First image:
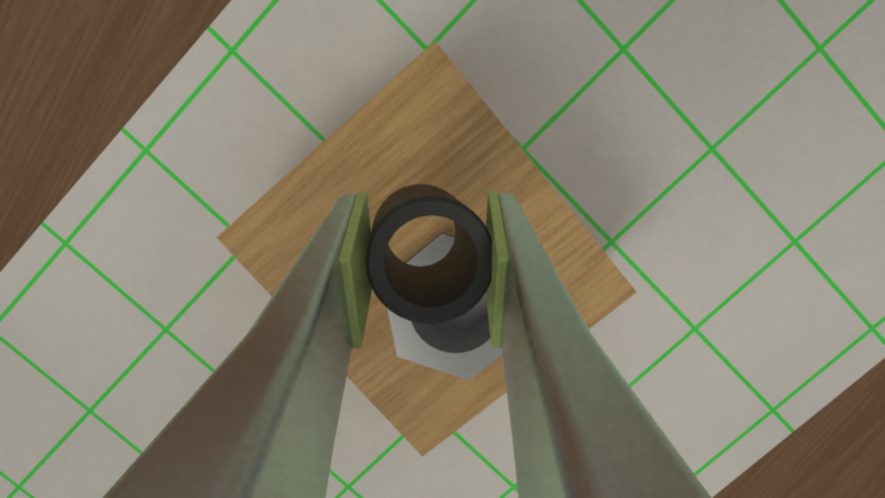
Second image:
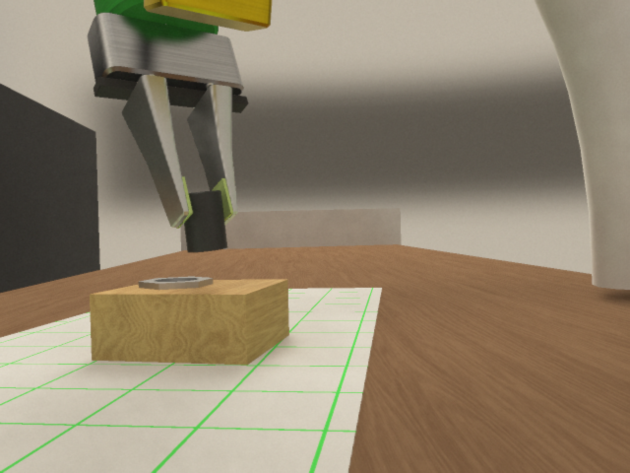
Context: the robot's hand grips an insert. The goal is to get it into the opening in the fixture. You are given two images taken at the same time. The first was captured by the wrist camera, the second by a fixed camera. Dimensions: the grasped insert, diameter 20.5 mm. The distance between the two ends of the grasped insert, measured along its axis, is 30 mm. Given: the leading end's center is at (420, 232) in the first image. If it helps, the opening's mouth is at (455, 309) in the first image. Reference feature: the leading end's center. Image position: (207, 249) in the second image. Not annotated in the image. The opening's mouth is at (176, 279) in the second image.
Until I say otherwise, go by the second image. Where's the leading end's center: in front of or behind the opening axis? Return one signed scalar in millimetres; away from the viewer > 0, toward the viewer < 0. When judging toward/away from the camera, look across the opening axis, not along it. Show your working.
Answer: The second image: leading end at (207, 249), opening at (176, 279)
The first image: leading end at (420, 232), opening at (455, 309)
Let g be the gap along the axis, d the offset away from the second image's camera, and s the offset to the right in the second image
s ≈ 16.5 mm
In the second image it looks 14.6 mm out along the axis: 1.0 g + 0.08 d = 14.6
In the first image it looks -16.6 mm out along the axis: 0.3 g + 0.83 d - 0.46 s = -16.6
Solving: g = 15.9 mm, d = -16.6 mm
Answer: -16.6
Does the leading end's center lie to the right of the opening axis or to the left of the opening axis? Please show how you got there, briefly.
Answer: Leading end at (207, 249), opening at (176, 279)
Gap along the axis ≈ 16.0 mm
Pushed straight in, it lands at (208, 281)
Its miss has a component of 32.1 px to the right
Scale that way ≈ 1.95 px/mm
Offset = 32.1 / 1.95 = 16.5 mm
Answer: right
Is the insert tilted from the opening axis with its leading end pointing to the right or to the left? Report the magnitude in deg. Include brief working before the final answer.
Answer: Leading end at (207, 249)
20 mm back along its center line: (203, 211)
If it were straight, that would be at (206, 210)
The difference has a component of 3.6 px to the left
At about 1.99 px/mm, that's 3.6 / 1.99 = 1.8 mm
Its rear end leans asin(1.8 / 20) = 5° that way, so its leading end points to the right
Answer: right, 5°
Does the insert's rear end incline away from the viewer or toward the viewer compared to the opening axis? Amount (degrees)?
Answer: toward, 3°
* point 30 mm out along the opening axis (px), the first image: (459, 356)
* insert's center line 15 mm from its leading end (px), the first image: (425, 245)
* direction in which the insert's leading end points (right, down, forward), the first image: [-0.10, -0.19, 0.98]
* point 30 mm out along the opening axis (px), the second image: (174, 223)
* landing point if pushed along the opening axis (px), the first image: (423, 221)
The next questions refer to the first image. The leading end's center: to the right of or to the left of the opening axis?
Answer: left
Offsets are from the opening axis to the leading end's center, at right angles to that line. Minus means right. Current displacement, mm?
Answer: 7.8 mm
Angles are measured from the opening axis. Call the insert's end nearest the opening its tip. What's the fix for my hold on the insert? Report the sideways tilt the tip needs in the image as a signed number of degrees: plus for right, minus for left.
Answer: 6°
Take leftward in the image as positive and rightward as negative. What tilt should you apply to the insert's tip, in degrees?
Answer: -6°
